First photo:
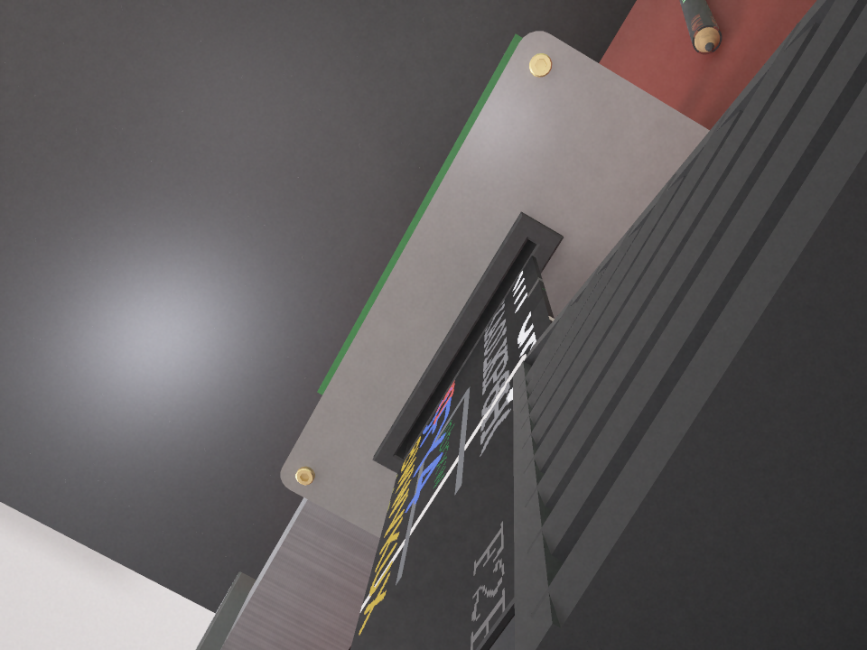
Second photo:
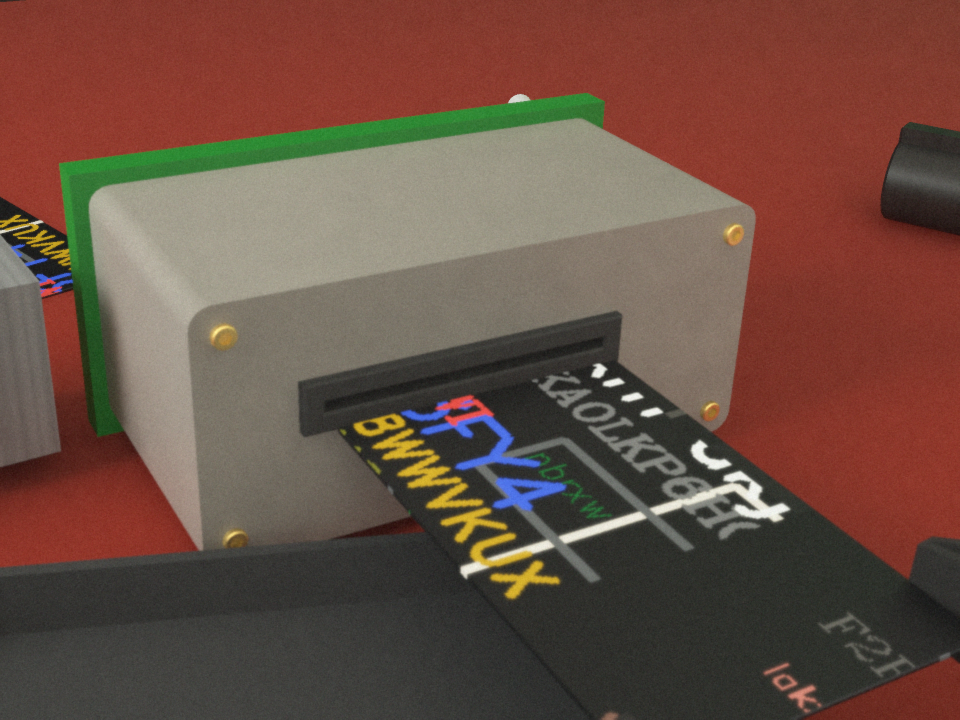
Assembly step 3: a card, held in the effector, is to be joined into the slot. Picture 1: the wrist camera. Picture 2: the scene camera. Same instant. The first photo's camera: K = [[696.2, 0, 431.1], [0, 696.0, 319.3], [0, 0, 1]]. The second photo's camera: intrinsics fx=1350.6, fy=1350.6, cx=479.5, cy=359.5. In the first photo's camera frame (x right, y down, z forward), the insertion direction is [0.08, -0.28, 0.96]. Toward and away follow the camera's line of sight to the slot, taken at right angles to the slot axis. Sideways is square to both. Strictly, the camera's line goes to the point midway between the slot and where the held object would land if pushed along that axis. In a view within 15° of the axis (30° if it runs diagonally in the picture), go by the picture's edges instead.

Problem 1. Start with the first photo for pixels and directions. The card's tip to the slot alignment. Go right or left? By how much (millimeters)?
0.5 mm left

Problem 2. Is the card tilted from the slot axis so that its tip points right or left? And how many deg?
0°

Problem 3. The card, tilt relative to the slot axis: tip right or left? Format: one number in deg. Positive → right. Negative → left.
0

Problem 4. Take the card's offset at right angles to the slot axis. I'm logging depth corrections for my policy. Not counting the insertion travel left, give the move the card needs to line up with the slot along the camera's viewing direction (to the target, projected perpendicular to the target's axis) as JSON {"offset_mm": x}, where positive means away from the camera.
{"offset_mm": -1.2}

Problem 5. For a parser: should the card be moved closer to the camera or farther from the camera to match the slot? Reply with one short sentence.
It should be moved closer to the camera.

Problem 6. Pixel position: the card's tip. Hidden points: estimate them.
[462, 371]

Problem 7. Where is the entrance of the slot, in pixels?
[462, 356]

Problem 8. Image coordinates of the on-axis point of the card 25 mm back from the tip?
[456, 423]

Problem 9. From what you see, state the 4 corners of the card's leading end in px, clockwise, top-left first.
[527, 261], [531, 263], [404, 470], [400, 467]

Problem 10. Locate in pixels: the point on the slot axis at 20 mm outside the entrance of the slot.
[457, 392]

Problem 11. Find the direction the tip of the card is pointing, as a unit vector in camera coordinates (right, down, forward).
[0.08, -0.28, 0.96]

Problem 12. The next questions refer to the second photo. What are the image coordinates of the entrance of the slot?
[472, 373]

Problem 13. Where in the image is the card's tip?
[483, 393]

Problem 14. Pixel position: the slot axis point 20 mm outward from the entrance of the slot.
[532, 427]

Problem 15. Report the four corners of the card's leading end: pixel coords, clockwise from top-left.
[345, 425], [608, 361], [607, 365], [345, 430]

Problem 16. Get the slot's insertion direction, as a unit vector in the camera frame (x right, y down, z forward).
[-0.49, -0.42, 0.76]

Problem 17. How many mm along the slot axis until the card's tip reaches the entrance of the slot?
5.6 mm

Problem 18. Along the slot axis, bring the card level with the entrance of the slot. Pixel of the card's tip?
[467, 379]

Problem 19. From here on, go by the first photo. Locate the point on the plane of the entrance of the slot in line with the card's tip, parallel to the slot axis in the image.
[463, 361]

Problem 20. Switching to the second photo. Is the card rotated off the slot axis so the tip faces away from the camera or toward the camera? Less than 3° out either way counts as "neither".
neither
